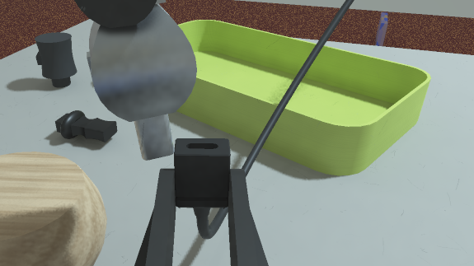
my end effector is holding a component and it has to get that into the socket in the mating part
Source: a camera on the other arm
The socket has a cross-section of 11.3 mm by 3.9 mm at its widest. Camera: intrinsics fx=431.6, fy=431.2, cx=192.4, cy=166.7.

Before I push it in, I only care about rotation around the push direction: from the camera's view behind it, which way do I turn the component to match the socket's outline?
Clockwise

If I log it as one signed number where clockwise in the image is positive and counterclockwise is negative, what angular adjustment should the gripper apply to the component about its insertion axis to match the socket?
14°

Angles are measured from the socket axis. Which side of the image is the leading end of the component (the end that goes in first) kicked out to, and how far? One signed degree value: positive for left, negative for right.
-7°

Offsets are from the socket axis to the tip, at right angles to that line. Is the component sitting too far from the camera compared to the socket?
No

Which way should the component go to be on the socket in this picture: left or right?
right

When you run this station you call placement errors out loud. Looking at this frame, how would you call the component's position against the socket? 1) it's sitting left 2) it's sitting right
1
